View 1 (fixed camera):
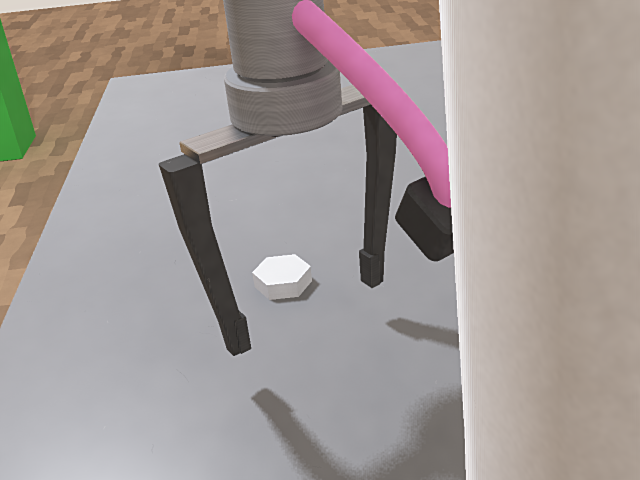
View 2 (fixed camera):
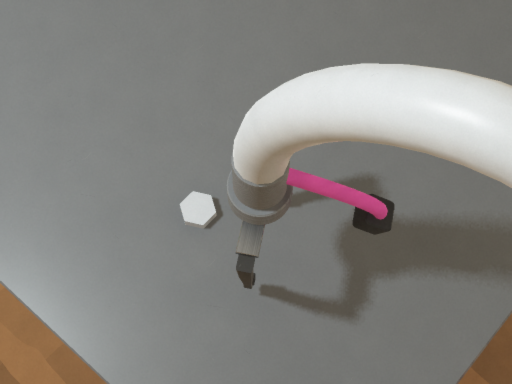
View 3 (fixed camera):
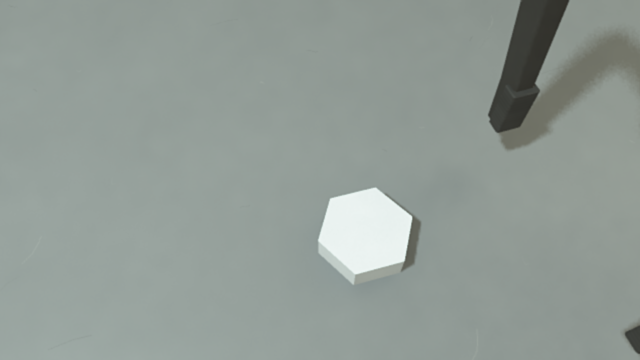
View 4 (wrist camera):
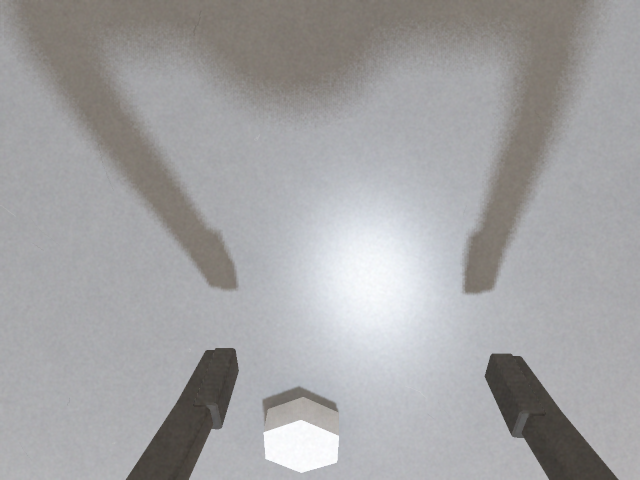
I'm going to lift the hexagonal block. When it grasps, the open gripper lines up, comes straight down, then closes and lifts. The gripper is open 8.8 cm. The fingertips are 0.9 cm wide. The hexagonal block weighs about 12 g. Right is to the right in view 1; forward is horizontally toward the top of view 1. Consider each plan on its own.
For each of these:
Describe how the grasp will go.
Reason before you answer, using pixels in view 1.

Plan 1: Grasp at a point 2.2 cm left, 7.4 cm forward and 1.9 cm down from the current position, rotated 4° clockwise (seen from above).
Open fingertips: (225, 296) and (334, 252)
Their height above the table: 0.8 cm
Way in: clear.
The fingers overlap it by 0.5 cm from their tips.
Width at the pads: 3.5 cm
Once gripped, the pads press on it head-on.
Weight: about 12 g
Center of mass: (282, 276), 0.1 cm horizontally from the middle of where it's gripped
The pads can hold that.
Answer: It's held firmly, and lifts cleanly.

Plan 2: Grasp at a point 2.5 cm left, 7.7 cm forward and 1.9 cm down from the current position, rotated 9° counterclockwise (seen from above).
Open fingertips: (229, 300) and (321, 245)
Their height above the table: 0.8 cm
Way in: clear.
The fingers overlap it by 0.5 cm from their tips.
Width at the pads: 3.6 cm
Once gripped, the pads press on it about 5° from head-on.
Weight: about 12 g
Center of mass: (282, 276), 0.6 cm horizontally from the middle of where it's gripped
The pads can hold that.
Answer: It's held firmly, and lifts cleanly.

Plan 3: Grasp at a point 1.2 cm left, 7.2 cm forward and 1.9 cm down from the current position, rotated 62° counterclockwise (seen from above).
Open fingertips: (289, 242) and (303, 310)
Their height above the table: 0.8 cm
Way in: clear.
The fingers overlap it by 0.4 cm from their tips.
Width at the pads: 3.5 cm
Once gripped, the pads press on it head-on.
Weight: about 12 g
Center of mass: (282, 276), 1.0 cm horizontally from the middle of where it's gripped
The pads can hold that.
Answer: It's held firmly, and lifts cleanly.
